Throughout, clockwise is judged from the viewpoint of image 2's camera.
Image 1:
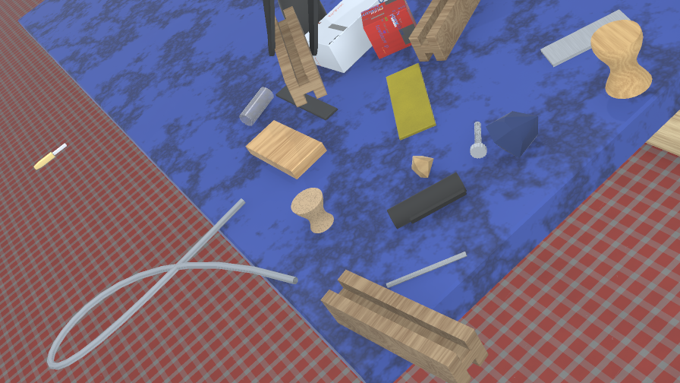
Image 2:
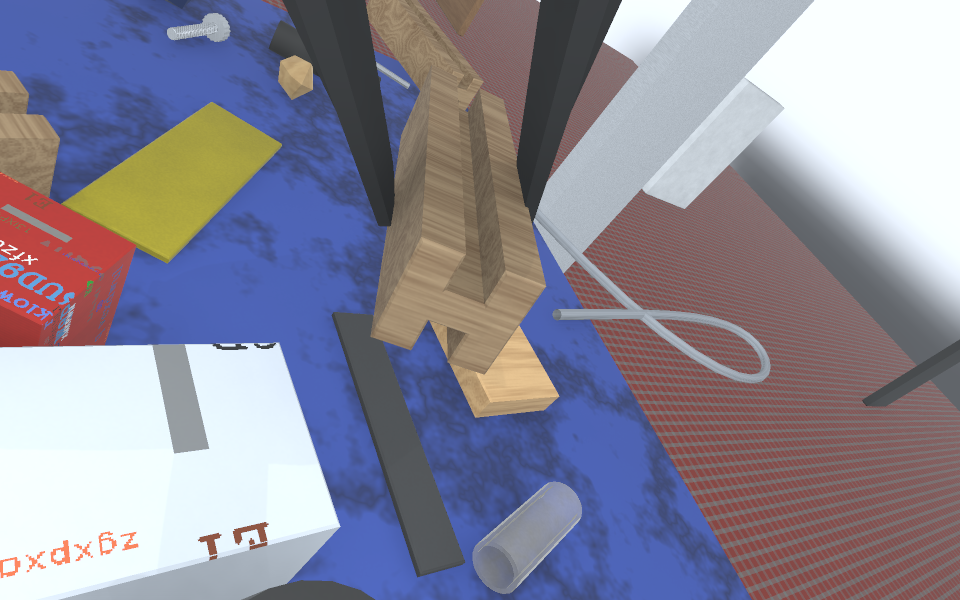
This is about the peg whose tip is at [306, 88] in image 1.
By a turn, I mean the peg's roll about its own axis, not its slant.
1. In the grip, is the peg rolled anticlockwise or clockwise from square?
Clockwise

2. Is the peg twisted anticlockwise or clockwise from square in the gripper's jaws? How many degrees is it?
Clockwise, 26 degrees
